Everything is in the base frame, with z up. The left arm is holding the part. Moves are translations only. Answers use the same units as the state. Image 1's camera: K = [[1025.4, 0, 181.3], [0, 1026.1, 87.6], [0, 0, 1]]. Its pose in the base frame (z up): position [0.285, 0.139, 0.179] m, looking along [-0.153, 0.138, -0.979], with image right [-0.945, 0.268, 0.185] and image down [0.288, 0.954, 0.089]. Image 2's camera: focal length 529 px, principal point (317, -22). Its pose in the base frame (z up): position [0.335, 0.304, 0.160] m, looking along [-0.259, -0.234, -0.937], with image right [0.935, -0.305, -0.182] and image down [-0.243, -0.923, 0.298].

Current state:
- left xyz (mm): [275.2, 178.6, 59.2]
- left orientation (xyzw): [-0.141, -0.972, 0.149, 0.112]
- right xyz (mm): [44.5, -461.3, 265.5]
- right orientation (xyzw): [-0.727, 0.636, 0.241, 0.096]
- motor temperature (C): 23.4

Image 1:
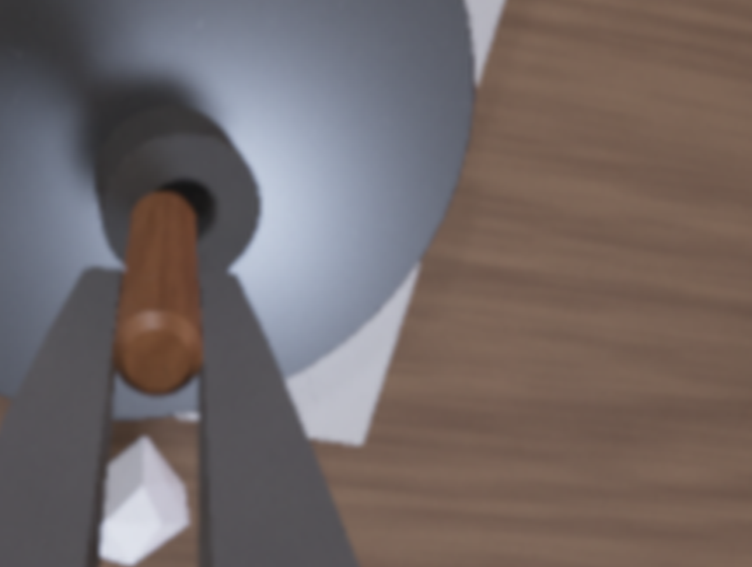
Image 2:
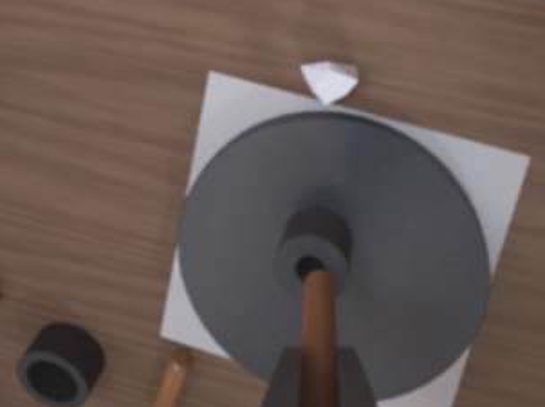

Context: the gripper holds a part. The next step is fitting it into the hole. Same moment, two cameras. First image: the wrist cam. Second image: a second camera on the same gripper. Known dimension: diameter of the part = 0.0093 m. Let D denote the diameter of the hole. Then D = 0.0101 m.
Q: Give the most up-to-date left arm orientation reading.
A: [-0.141, -0.972, 0.149, 0.112]
